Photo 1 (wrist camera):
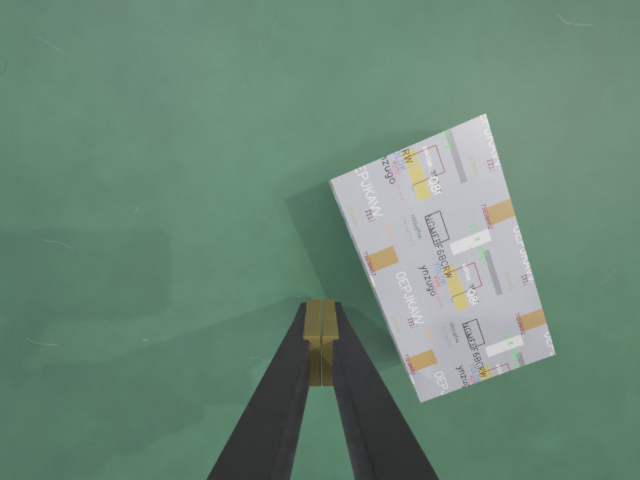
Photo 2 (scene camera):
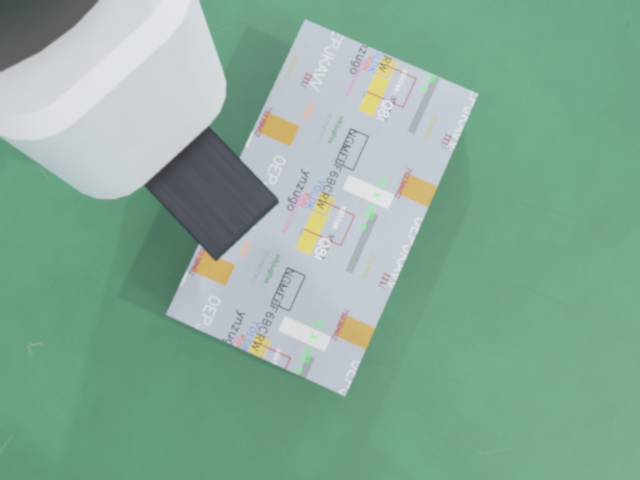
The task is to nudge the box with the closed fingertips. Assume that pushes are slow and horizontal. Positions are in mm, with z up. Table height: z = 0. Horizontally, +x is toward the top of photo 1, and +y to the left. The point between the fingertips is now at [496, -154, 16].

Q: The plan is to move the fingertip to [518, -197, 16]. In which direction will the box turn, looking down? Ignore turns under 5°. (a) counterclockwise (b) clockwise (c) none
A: c
